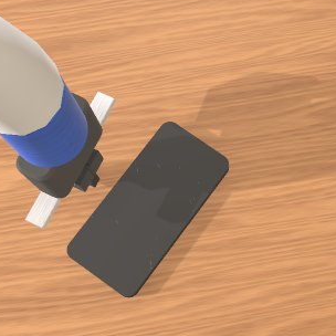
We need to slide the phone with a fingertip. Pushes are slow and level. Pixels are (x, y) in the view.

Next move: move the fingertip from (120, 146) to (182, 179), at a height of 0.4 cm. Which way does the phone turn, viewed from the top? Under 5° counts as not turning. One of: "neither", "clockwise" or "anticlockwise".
clockwise
